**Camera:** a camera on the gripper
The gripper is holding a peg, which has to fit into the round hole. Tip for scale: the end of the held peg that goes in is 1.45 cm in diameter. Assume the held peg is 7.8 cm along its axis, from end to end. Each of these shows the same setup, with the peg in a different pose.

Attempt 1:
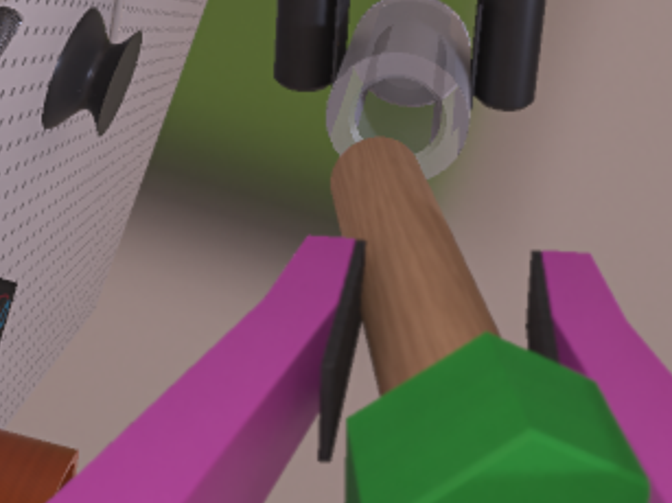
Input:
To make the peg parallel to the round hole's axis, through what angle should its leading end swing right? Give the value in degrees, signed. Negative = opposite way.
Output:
14
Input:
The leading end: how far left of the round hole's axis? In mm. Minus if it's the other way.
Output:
1.5
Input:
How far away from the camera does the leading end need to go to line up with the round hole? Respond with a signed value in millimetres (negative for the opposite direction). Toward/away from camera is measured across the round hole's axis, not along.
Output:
-2.9
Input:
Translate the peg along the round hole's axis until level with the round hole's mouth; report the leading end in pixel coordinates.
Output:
(386, 132)

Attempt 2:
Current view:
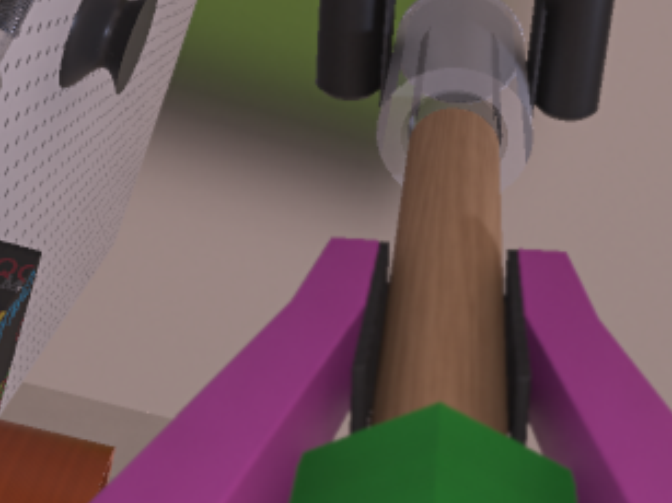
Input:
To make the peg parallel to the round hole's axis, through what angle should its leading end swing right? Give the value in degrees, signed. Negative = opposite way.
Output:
0
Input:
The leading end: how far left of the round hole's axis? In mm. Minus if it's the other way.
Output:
0.0
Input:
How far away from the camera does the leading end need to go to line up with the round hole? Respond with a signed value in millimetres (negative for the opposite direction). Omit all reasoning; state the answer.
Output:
-0.1
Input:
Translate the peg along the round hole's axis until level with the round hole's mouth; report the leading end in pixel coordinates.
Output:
(454, 138)

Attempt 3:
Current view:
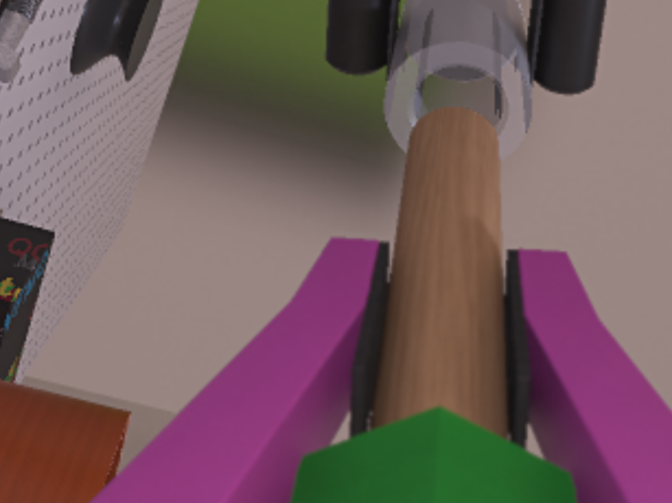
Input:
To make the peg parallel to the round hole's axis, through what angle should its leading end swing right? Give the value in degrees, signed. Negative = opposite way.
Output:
0
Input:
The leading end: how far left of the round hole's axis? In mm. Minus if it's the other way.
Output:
0.4
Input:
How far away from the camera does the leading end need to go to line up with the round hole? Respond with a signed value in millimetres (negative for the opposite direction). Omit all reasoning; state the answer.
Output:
-0.1
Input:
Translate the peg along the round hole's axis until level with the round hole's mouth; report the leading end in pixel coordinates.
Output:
(455, 109)

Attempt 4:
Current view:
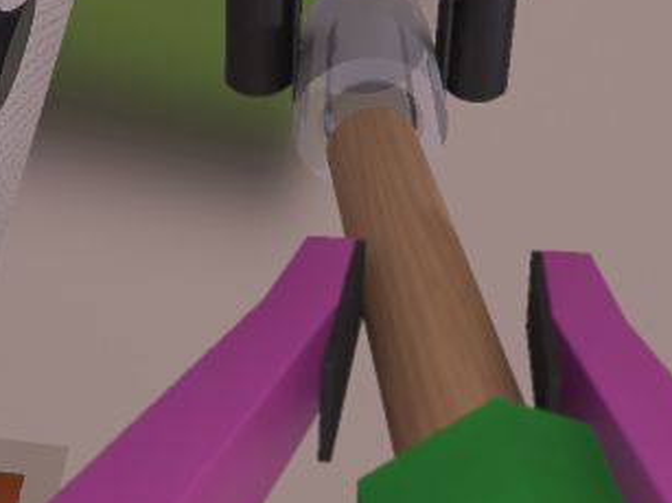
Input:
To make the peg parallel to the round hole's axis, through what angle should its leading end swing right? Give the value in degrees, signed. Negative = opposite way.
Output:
8
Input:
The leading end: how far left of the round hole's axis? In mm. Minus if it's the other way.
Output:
0.0
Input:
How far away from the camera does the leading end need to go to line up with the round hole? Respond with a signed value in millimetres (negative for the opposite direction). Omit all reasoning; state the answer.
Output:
-0.2
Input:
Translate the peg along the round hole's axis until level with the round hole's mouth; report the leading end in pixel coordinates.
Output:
(371, 128)

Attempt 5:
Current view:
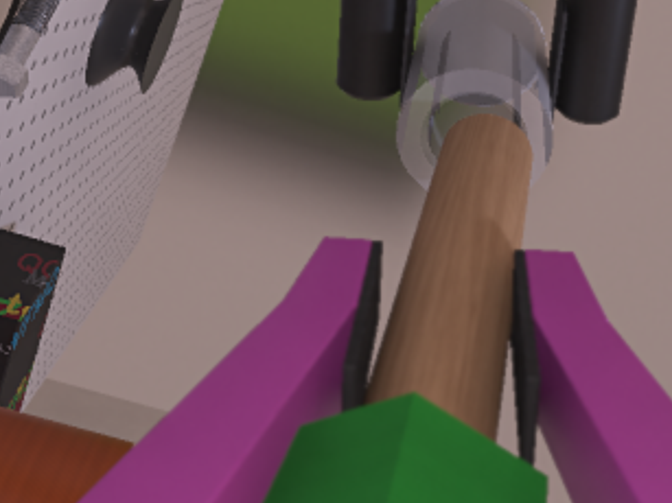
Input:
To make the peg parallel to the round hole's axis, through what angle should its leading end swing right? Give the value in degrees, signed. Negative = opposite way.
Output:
-5
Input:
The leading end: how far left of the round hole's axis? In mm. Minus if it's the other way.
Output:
-2.2
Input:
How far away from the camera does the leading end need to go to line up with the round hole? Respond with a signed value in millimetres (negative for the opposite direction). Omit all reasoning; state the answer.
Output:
-0.8
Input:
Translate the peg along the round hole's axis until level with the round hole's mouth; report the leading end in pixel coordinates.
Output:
(487, 145)

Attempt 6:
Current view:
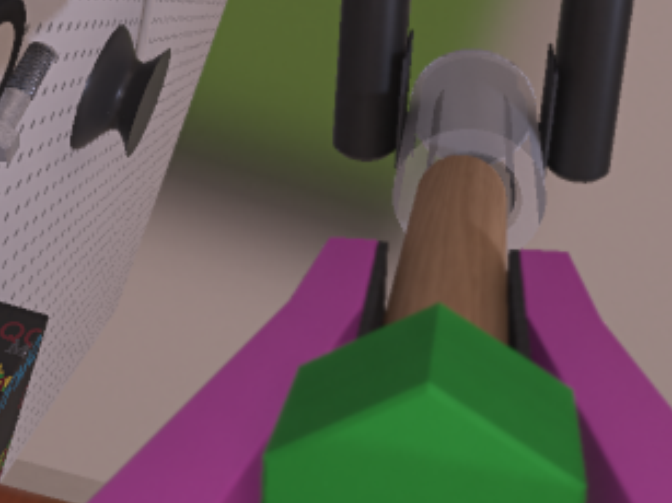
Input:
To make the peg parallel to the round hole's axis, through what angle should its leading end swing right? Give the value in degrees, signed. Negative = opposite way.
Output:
-1
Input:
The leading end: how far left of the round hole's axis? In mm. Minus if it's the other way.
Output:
1.3
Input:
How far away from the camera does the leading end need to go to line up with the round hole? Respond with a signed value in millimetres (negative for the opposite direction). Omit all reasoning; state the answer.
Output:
2.2
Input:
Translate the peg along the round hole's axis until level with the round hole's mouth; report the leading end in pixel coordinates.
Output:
(461, 186)

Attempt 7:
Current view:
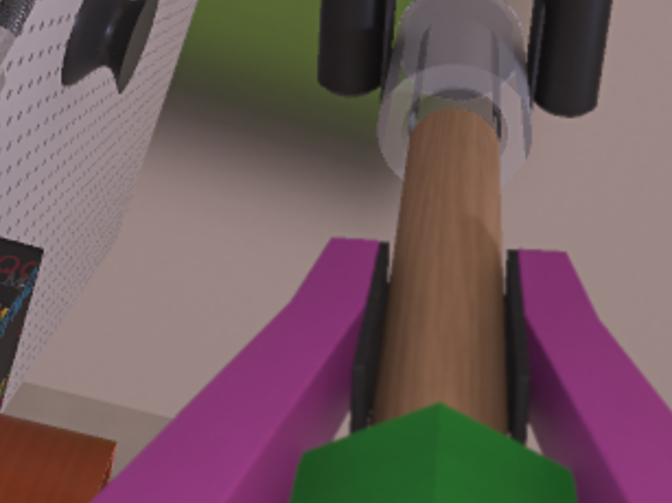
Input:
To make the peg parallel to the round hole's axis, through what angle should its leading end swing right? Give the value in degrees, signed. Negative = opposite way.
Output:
0
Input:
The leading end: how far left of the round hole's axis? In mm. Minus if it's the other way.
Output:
0.0
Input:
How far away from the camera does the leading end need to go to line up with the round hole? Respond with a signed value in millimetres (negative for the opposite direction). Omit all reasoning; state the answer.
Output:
0.0
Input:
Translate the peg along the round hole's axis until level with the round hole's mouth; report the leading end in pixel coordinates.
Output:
(454, 133)

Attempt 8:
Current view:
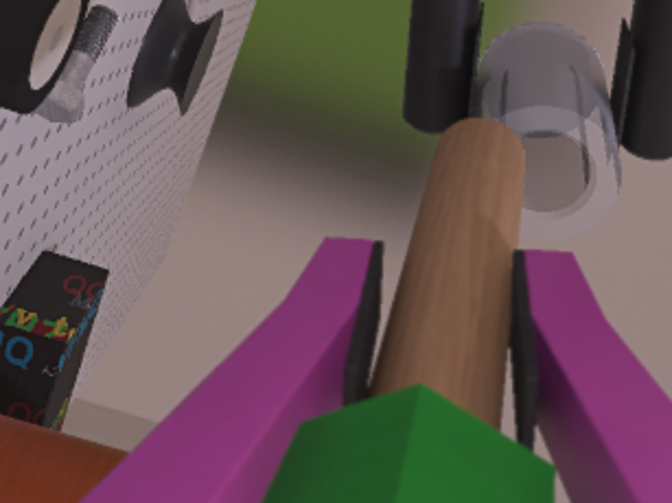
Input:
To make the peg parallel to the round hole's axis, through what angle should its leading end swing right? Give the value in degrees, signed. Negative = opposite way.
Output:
-3
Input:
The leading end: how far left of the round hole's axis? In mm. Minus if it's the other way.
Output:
10.2
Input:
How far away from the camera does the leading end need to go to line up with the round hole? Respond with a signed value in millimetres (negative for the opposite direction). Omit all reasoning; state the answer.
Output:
4.6
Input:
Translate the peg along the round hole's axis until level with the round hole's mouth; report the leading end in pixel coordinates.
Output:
(481, 147)
